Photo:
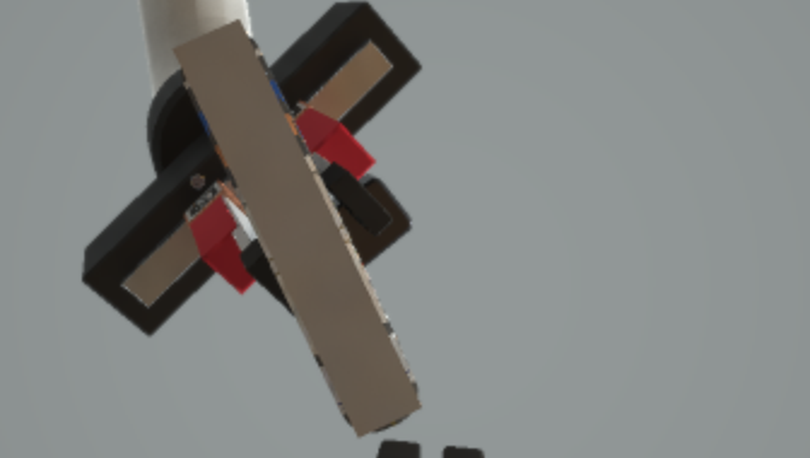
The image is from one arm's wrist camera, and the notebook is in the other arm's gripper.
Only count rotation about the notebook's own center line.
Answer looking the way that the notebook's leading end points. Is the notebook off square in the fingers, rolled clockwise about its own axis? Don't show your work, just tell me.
no

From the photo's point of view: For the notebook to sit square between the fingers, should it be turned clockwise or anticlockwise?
anticlockwise
